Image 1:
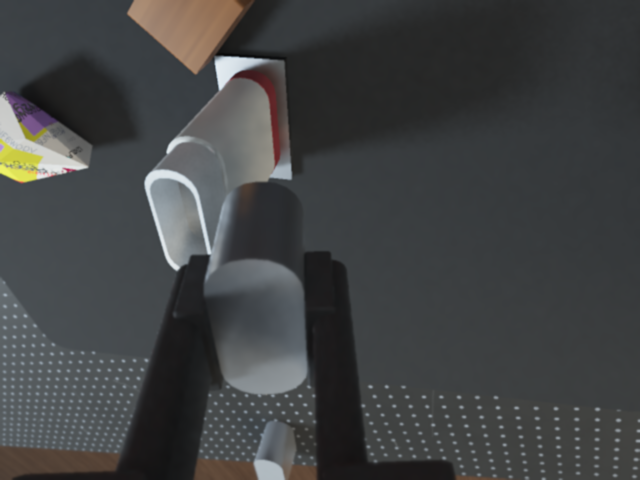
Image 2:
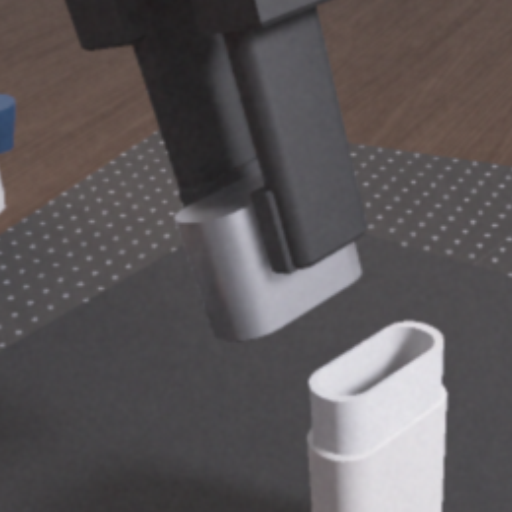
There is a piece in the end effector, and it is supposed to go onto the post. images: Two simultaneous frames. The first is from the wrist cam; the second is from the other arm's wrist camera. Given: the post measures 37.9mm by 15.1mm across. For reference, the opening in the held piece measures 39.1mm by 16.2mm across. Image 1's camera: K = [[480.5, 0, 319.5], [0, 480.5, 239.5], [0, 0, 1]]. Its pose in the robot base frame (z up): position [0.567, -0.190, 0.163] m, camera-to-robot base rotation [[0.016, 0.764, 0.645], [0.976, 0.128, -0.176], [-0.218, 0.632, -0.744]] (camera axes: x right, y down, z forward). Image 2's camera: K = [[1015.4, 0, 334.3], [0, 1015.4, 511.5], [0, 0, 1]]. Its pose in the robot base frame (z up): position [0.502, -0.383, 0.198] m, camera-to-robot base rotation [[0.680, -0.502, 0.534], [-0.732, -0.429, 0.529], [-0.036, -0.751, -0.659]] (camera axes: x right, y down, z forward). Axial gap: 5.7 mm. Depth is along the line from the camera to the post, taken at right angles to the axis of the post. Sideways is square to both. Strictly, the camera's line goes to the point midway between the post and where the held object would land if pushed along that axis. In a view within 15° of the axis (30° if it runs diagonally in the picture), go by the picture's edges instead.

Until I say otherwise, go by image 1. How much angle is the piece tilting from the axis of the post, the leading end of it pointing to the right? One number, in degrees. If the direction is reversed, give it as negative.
-11.2

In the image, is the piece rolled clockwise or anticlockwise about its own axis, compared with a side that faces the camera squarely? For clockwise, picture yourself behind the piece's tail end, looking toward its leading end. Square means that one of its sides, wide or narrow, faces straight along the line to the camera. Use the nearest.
anticlockwise

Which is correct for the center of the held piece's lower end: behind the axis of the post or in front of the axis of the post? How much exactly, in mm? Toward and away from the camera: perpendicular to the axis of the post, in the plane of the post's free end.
14.7 mm in front

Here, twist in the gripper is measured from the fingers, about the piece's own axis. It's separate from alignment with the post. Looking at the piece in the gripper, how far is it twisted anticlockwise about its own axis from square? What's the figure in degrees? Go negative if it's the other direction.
0.0

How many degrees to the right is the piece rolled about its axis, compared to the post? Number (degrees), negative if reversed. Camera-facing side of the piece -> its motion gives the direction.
0.0

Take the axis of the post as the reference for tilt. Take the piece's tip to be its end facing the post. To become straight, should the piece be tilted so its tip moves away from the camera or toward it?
It should be tilted so its tip moves toward the camera.

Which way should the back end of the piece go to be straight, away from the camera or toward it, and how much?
Away from the camera, 9.1 degrees.

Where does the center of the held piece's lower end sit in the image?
(267, 251)

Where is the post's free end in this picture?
(181, 228)

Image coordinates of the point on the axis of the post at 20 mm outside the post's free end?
(146, 277)

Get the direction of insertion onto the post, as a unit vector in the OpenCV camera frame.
[0.22, -0.63, 0.74]

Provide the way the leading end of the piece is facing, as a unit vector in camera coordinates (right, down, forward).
[-0.03, -0.62, 0.79]

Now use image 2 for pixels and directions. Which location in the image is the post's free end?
(377, 359)

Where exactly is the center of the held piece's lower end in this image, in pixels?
(289, 302)

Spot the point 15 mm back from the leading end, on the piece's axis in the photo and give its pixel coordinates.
(272, 242)

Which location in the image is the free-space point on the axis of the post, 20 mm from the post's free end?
(376, 281)

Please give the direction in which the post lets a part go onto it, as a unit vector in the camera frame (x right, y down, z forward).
[0.04, 0.75, 0.66]

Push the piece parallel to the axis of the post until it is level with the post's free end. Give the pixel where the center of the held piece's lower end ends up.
(290, 322)

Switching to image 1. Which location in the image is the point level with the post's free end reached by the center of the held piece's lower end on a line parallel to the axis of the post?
(273, 237)

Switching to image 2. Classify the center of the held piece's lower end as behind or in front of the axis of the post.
behind

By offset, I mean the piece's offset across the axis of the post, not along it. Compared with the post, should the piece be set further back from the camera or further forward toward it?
Further forward
